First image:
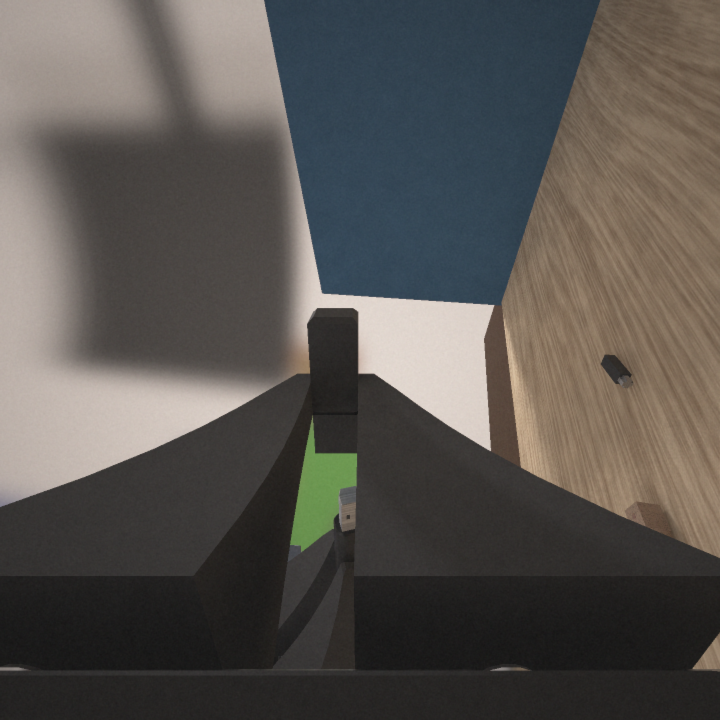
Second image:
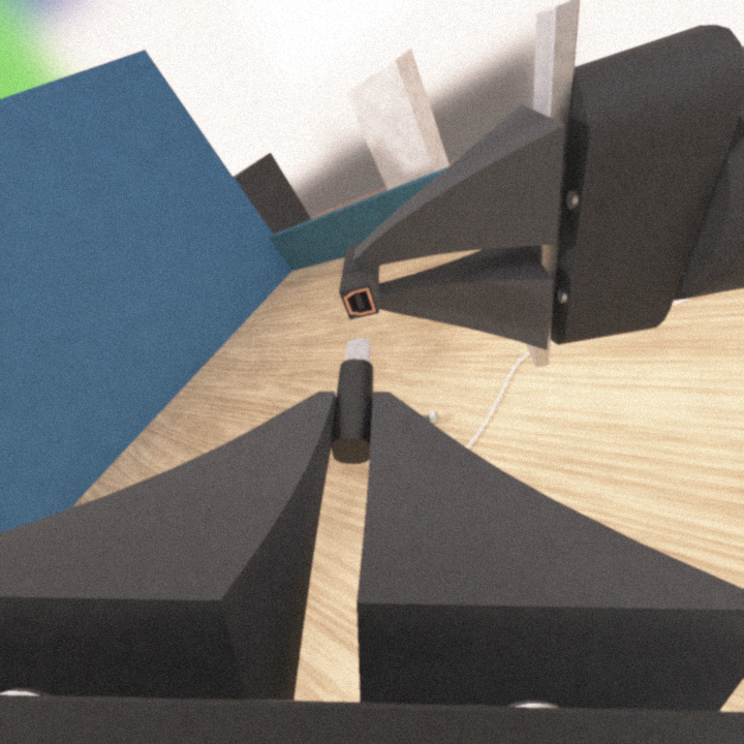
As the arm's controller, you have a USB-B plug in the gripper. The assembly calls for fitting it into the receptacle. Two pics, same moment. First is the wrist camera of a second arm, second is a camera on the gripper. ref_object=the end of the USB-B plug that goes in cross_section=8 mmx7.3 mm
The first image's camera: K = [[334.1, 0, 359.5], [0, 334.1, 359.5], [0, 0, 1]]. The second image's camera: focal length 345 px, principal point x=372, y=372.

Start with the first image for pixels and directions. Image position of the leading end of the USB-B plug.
x=350, y=494
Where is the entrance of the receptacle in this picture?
x=338, y=441
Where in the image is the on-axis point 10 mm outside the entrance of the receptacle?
x=338, y=467
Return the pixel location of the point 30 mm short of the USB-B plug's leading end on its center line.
x=351, y=557
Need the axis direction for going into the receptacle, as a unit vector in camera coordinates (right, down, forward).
[0.00, -0.92, -0.39]
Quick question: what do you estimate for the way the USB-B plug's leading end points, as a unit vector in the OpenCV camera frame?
[0.00, -0.92, -0.39]
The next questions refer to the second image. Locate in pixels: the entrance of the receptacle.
x=359, y=302
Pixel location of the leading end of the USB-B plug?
x=358, y=347
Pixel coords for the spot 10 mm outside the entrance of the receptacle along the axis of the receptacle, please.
x=358, y=318
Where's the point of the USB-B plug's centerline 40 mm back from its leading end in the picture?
x=351, y=449
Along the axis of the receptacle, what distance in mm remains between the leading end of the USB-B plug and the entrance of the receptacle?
21.8 mm
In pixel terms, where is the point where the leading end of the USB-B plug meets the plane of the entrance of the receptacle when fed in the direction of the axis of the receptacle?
x=361, y=311
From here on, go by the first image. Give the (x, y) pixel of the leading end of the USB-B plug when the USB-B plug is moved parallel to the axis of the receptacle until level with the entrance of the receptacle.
x=349, y=440
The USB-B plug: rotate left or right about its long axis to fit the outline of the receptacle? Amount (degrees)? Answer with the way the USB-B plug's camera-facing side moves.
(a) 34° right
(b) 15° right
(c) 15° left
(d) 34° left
c
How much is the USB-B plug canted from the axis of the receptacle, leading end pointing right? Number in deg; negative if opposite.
0
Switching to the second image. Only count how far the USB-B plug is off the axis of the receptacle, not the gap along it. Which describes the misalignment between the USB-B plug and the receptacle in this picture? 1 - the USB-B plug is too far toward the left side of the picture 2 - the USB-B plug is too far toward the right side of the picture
2
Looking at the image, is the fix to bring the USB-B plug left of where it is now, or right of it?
The fix is to bring it left.
